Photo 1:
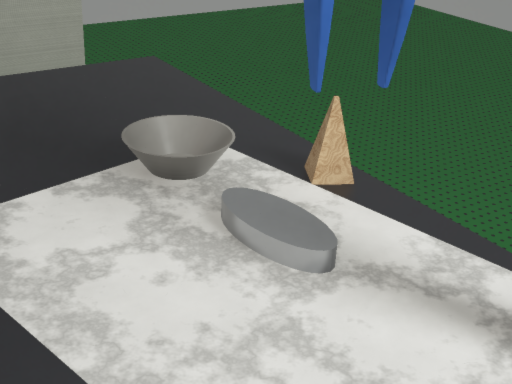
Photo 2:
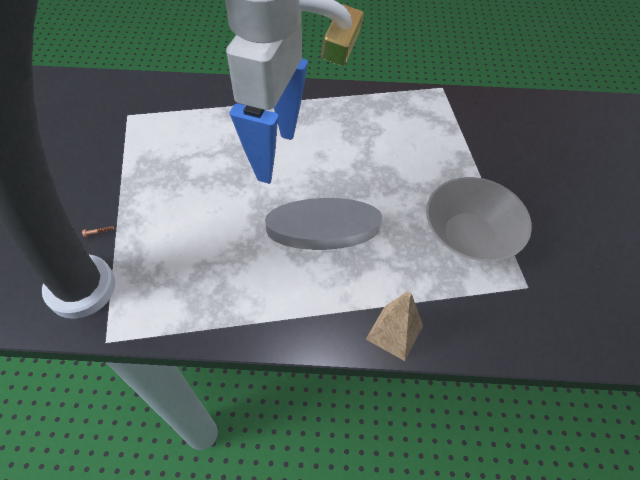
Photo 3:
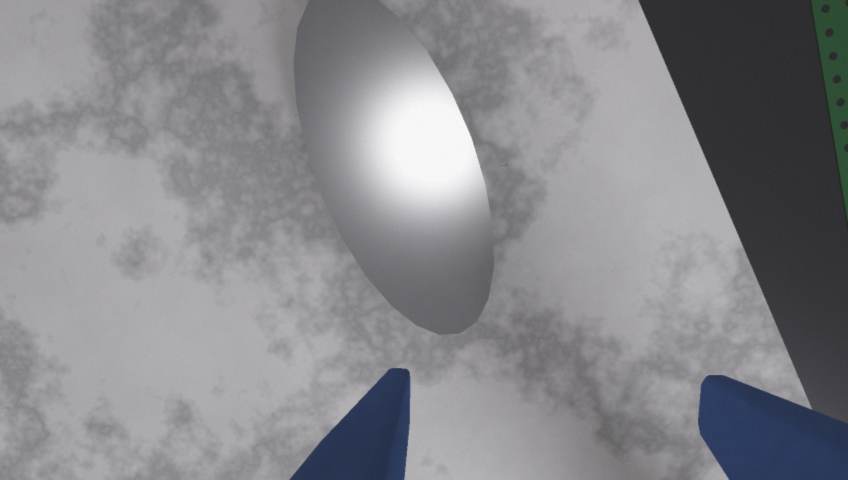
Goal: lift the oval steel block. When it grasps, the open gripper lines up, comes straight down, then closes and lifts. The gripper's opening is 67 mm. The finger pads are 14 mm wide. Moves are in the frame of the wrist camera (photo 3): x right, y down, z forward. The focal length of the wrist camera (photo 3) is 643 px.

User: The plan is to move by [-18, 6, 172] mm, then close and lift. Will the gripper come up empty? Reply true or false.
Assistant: true

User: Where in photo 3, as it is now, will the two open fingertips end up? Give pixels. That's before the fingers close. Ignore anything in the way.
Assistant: [380, 325] and [514, 327]

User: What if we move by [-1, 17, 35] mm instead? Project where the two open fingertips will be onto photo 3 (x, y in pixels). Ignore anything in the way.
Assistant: [410, 425] and [645, 431]

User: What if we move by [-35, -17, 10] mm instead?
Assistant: [271, 317] and [541, 322]

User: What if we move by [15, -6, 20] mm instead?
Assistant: [466, 356] and [721, 361]

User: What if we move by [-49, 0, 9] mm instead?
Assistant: [216, 388] and [485, 394]
